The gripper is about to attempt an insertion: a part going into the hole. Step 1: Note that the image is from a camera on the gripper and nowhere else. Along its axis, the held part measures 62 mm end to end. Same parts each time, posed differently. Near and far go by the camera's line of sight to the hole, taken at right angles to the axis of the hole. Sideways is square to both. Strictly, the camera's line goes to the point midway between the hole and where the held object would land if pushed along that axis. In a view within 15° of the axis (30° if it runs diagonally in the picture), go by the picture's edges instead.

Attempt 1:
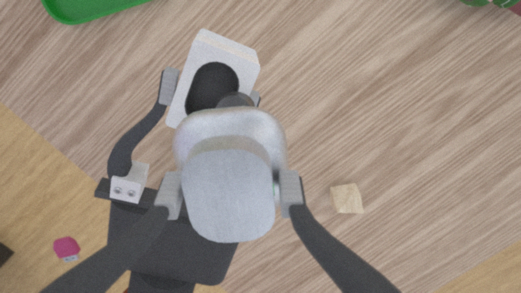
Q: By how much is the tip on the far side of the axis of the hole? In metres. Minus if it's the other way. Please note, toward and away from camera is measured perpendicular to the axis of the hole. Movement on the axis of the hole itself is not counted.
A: 0.0089

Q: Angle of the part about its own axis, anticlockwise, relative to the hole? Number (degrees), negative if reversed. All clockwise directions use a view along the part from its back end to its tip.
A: 29

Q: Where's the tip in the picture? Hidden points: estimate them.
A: (237, 119)

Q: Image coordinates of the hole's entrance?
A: (211, 96)

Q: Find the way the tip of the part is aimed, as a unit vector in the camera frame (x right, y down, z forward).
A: [-0.01, -0.50, 0.87]

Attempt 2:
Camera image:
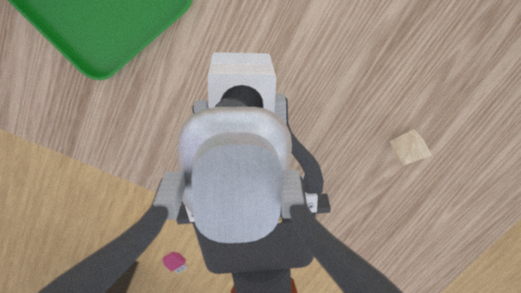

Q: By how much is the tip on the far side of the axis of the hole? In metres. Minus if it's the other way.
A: -0.0002

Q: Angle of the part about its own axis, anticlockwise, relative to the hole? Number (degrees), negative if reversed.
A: 0

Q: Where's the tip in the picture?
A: (231, 126)

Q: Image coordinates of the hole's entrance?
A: (241, 116)

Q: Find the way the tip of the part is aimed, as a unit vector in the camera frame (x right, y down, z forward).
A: [-0.10, -0.43, 0.90]

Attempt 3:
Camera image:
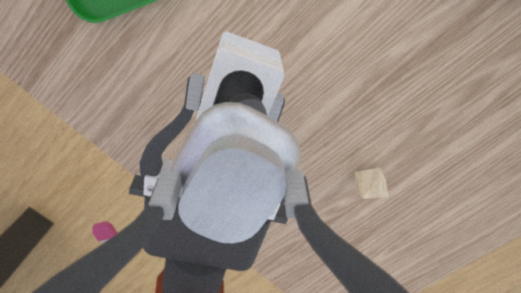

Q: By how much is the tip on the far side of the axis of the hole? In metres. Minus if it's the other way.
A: 0.0051

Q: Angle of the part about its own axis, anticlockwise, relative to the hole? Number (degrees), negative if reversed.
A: -11

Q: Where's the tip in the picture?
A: (239, 119)

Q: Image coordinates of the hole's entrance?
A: (237, 103)

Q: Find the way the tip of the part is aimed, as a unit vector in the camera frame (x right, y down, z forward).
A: [-0.01, -0.50, 0.87]

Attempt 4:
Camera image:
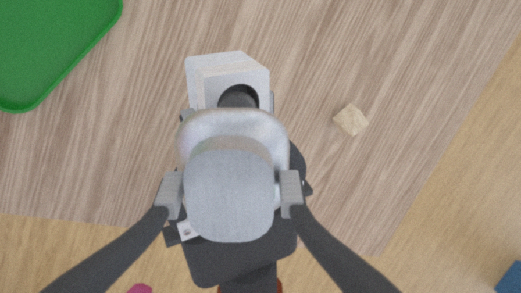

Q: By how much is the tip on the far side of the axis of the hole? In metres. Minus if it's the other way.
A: -0.0026

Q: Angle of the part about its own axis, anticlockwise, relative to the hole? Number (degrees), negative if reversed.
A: -1

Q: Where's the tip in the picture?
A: (238, 119)

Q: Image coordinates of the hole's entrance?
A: (239, 116)

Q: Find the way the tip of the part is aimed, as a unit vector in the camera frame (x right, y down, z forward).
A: [-0.01, -0.50, 0.87]

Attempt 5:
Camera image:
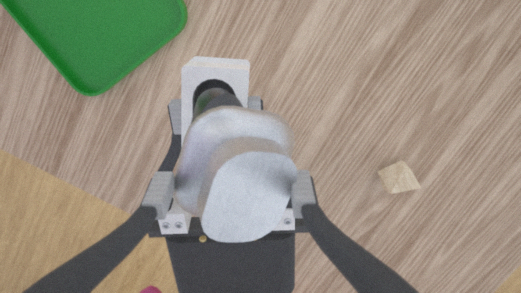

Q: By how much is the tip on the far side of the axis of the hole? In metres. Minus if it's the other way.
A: -0.0021

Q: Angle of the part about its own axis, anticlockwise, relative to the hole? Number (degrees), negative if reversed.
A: -12

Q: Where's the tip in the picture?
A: (211, 116)

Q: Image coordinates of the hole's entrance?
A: (214, 112)

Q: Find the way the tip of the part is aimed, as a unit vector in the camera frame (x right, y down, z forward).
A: [-0.31, -0.53, 0.79]

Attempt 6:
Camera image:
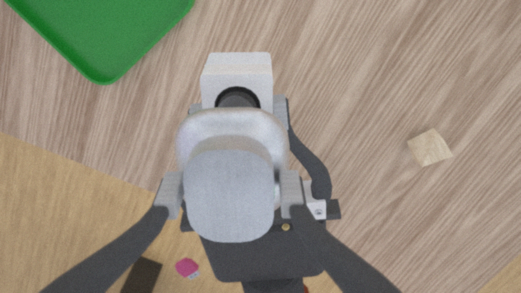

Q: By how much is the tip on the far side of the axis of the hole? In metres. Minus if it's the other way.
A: 0.0000

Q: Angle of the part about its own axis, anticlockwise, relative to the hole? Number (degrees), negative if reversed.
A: 0

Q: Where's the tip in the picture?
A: (238, 119)

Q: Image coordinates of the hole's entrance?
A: (238, 119)

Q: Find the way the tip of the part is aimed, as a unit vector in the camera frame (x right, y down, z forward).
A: [-0.01, -0.50, 0.87]

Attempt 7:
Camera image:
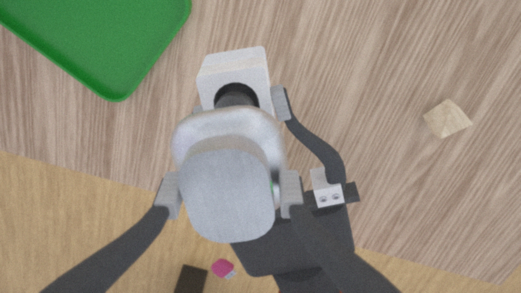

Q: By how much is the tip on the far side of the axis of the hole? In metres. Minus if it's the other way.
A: -0.0002

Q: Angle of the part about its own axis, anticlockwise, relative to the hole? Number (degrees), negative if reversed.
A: 0

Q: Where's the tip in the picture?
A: (238, 119)

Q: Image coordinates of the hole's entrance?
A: (238, 114)

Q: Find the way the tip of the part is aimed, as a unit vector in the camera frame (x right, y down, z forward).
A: [0.01, -0.50, 0.87]

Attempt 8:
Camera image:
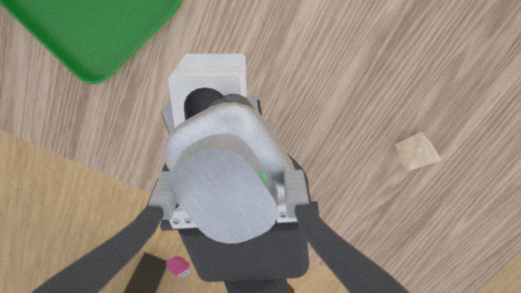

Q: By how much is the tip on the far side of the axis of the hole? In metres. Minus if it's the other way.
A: -0.0051

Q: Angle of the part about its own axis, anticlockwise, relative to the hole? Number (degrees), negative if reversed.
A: 30

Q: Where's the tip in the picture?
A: (240, 120)

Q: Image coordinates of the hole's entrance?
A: (207, 120)

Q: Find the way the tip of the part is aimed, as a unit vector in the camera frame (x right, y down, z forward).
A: [0.05, -0.49, 0.87]
